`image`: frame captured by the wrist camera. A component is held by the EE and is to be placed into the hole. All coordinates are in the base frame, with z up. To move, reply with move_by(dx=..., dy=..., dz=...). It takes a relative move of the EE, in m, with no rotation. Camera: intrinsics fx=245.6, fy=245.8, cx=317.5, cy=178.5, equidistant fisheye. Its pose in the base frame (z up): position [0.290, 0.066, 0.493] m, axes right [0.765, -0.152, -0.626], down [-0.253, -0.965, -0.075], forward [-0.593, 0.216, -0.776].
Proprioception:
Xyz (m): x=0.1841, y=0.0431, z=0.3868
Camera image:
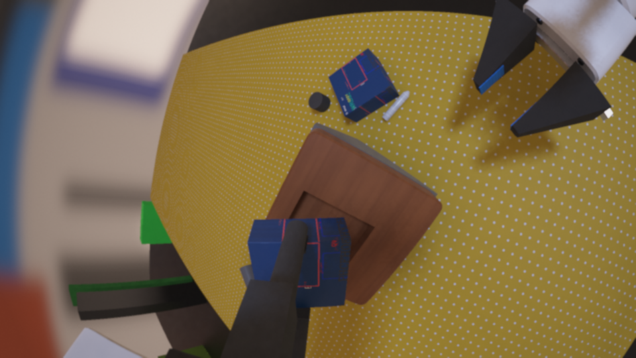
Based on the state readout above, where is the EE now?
x=0.1841, y=0.0431, z=0.3868
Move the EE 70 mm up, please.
move_by(dx=0.0000, dy=0.0000, dz=0.0700)
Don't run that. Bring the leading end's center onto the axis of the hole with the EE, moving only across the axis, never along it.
move_by(dx=0.0079, dy=-0.0057, dz=-0.0080)
